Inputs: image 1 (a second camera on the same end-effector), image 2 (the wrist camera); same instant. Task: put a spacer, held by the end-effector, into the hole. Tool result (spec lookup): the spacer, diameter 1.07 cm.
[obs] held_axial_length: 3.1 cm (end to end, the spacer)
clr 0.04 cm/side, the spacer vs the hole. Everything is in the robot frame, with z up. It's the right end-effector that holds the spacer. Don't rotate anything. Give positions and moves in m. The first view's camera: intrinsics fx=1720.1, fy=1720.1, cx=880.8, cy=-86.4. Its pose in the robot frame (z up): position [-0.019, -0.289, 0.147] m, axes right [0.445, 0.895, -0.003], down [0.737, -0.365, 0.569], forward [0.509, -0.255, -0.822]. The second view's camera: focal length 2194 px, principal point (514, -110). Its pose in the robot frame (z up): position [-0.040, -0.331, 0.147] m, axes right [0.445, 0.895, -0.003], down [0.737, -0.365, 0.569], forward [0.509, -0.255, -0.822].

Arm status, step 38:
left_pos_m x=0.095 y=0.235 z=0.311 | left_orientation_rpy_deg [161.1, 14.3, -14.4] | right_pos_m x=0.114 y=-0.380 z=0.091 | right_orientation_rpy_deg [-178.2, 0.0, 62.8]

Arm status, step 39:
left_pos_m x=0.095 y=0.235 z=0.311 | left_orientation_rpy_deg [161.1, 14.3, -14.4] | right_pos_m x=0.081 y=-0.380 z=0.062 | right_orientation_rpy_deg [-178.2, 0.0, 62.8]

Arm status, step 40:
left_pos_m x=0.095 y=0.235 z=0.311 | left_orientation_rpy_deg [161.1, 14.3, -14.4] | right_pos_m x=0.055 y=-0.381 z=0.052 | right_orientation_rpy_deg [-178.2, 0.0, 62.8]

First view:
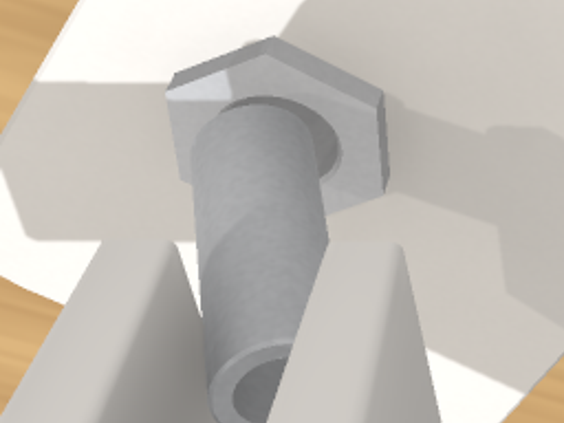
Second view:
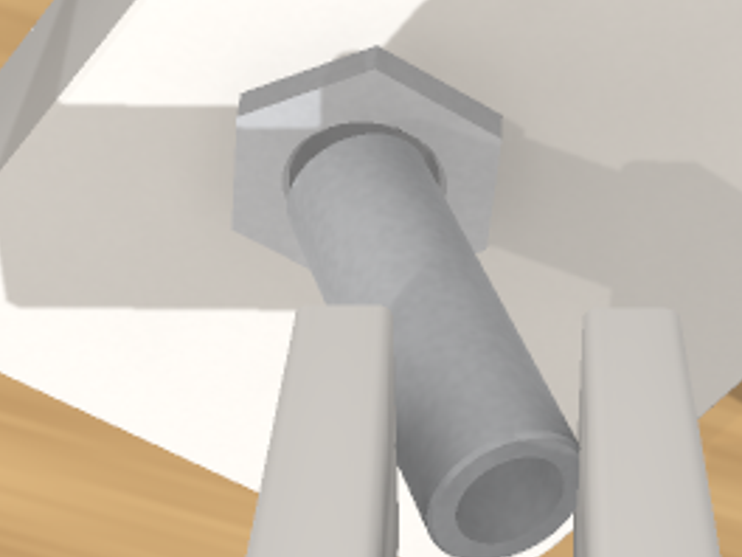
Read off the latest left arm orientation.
[161.1, 14.3, -14.4]
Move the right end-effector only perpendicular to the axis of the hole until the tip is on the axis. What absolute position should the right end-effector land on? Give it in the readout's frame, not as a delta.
x=0.058 y=-0.383 z=0.052
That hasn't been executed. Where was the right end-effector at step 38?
x=0.114 y=-0.380 z=0.091
